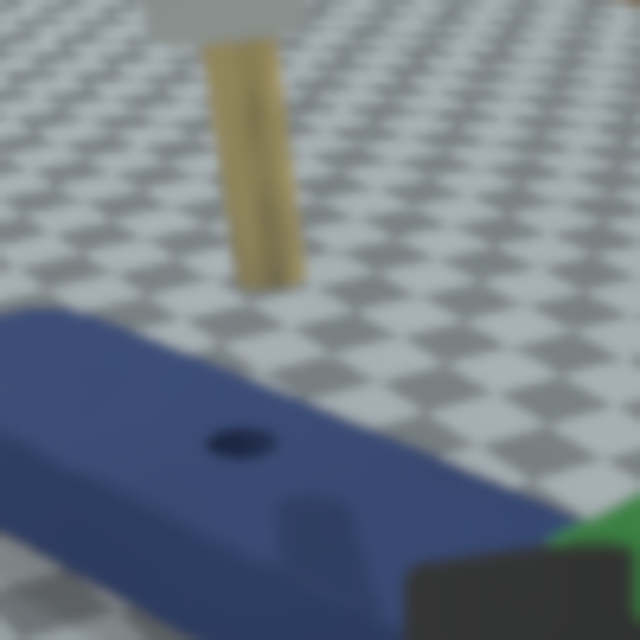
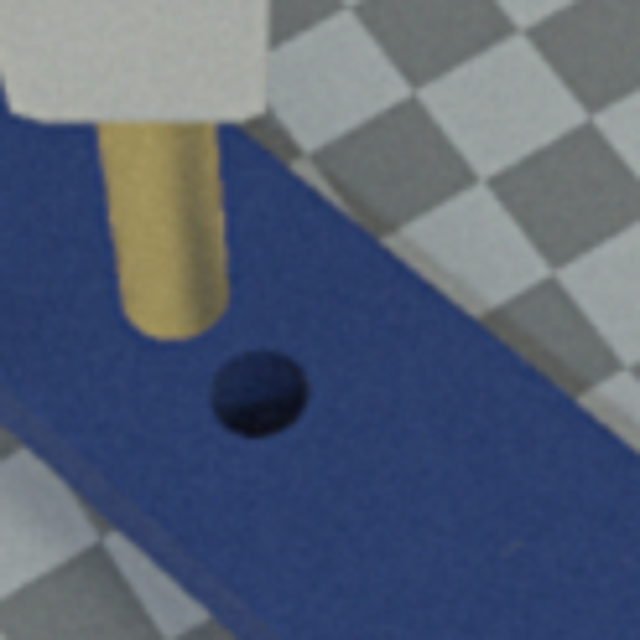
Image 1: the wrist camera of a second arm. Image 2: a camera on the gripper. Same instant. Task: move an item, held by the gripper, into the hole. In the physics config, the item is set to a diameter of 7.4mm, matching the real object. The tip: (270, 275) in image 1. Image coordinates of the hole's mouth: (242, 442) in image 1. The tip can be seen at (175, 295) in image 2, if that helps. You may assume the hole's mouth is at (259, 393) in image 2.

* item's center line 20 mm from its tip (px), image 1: (246, 96)
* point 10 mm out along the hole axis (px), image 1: (239, 356)
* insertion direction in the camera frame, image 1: [0.04, 0.82, 0.58]
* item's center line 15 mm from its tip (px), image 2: (159, 156)
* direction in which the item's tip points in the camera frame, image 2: [0.00, 0.44, 0.90]
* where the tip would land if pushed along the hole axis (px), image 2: (214, 416)
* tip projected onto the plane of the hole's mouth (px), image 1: (274, 435)

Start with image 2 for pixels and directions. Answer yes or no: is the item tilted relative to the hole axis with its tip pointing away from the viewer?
no

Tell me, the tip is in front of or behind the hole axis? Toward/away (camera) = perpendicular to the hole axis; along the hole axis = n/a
in front

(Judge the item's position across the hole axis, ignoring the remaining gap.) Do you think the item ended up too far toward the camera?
Yes

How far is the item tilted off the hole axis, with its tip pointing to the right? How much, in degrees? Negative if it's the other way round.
-7

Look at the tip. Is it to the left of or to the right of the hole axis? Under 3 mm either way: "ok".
left

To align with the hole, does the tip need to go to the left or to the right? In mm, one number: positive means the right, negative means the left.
3.8

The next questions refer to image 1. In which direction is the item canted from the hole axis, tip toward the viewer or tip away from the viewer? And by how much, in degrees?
away, 5°

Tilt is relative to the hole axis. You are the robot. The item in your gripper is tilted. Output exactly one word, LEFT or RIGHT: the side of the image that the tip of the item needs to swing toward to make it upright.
LEFT

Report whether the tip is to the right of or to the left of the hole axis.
right

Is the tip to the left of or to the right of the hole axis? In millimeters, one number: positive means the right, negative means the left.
3.4
